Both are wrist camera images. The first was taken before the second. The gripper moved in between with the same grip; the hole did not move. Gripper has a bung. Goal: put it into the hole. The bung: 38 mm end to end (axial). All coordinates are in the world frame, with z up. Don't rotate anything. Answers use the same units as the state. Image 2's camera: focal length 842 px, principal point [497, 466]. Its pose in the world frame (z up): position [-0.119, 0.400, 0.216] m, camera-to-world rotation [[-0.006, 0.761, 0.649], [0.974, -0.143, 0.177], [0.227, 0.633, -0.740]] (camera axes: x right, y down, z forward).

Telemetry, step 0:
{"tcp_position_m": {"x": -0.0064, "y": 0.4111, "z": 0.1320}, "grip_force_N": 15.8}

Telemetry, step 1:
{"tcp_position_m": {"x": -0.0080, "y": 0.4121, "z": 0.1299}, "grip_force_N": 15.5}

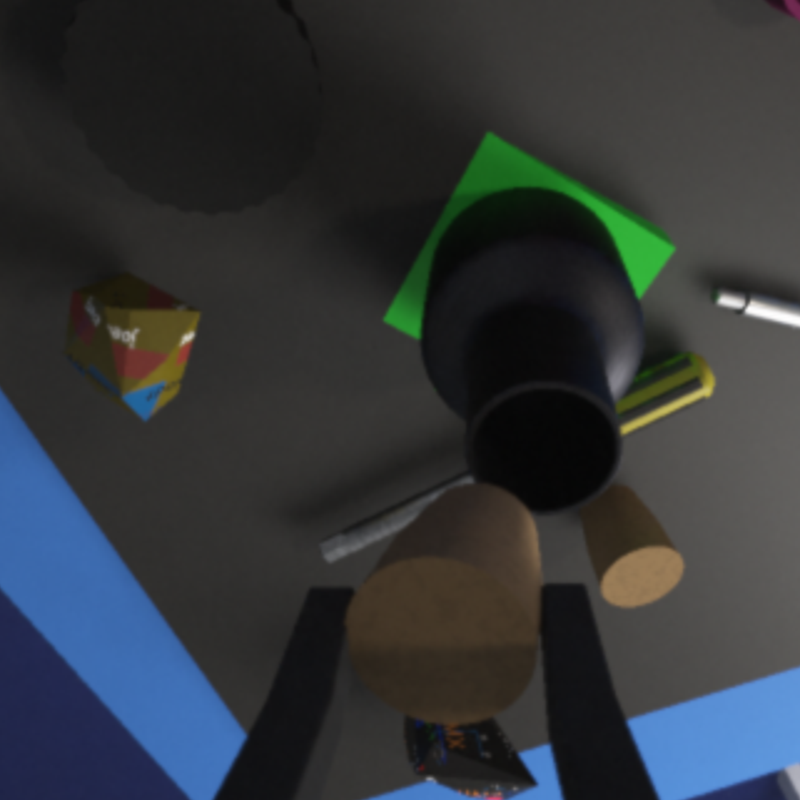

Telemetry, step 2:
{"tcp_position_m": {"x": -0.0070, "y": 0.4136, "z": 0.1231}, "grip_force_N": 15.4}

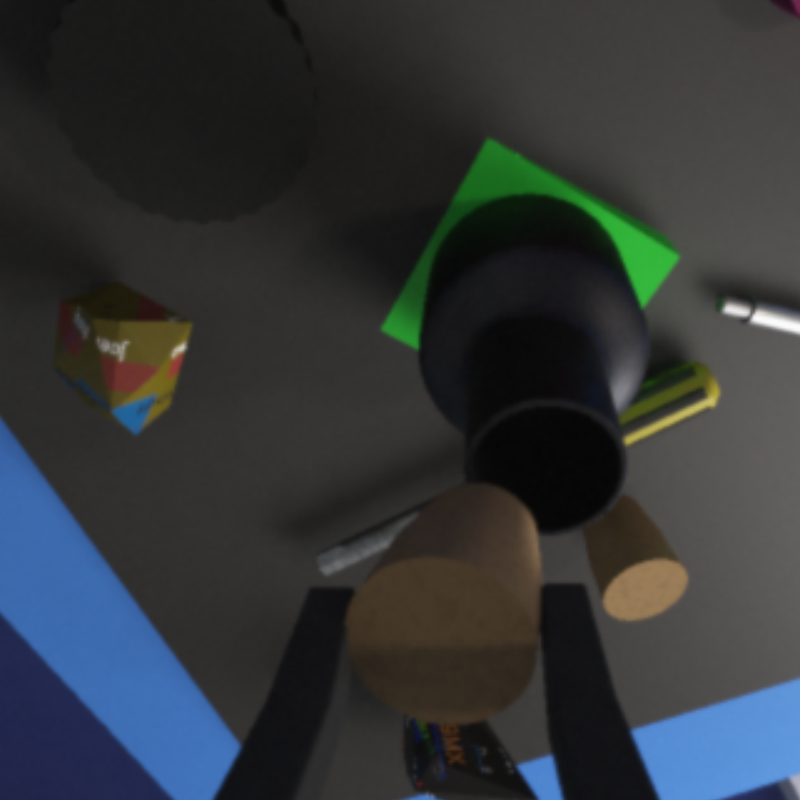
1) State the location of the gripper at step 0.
{"x": -0.0064, "y": 0.4111, "z": 0.1320}
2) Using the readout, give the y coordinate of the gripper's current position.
0.4136 m
